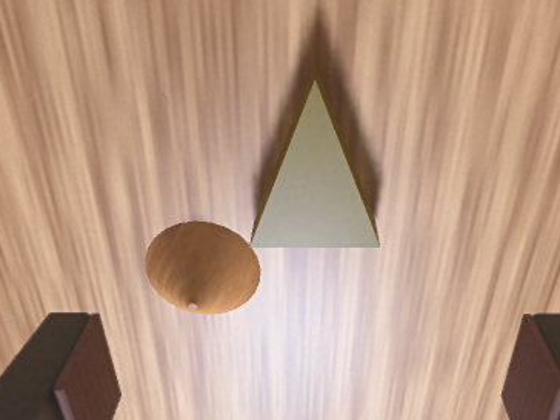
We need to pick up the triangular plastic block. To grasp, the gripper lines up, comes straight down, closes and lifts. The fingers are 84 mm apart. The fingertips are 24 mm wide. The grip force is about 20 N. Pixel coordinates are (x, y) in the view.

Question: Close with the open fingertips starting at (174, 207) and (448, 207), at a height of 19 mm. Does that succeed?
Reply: No
